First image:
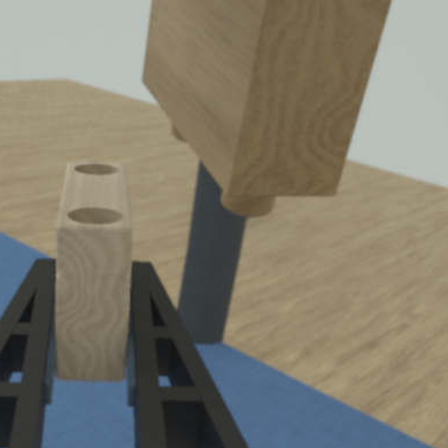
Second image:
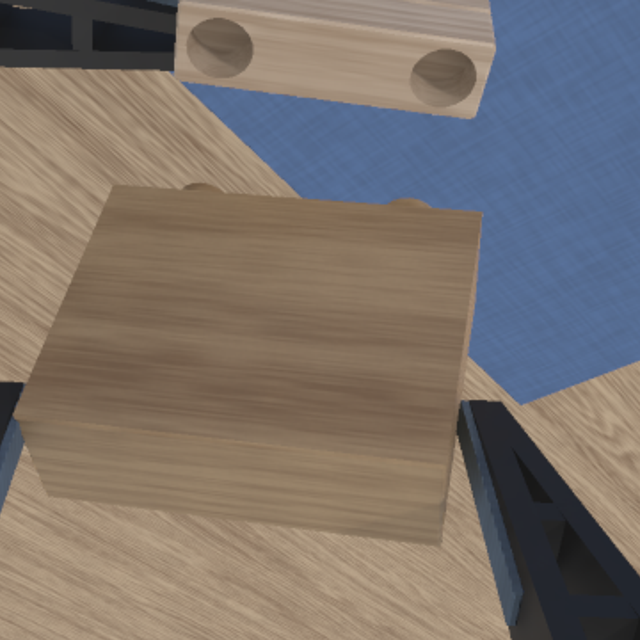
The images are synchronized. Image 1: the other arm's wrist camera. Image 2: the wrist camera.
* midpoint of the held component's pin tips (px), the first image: (216, 168)
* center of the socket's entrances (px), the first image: (95, 189)
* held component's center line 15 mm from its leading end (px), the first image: (231, 89)
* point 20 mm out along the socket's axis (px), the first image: (99, 80)
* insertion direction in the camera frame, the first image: [-0.04, 0.92, 0.40]
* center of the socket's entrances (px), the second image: (332, 64)
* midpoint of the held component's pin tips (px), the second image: (306, 210)
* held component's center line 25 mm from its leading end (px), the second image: (272, 328)
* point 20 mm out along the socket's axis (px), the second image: (331, 151)
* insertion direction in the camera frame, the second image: [0.04, -0.78, 0.62]
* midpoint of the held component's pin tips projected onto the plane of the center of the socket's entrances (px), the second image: (306, 189)
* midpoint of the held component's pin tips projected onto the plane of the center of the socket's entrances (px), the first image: (213, 194)

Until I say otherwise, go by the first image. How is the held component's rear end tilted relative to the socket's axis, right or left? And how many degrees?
4.3 degrees right

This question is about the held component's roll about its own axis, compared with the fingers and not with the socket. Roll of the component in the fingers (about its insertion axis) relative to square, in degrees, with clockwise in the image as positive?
-7.4°

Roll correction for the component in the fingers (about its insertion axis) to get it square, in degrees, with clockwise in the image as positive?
7.4°

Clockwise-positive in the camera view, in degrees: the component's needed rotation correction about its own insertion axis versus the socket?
11.5°

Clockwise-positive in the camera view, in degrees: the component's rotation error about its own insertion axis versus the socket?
-11.5°

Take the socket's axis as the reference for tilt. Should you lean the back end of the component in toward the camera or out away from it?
away

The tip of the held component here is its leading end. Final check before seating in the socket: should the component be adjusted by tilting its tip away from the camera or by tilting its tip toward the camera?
It should be adjusted by tilting its tip 8.8° toward the camera.

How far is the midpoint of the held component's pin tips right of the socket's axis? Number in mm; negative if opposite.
+22.3

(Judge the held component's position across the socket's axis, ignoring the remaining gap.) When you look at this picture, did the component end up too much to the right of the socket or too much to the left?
right
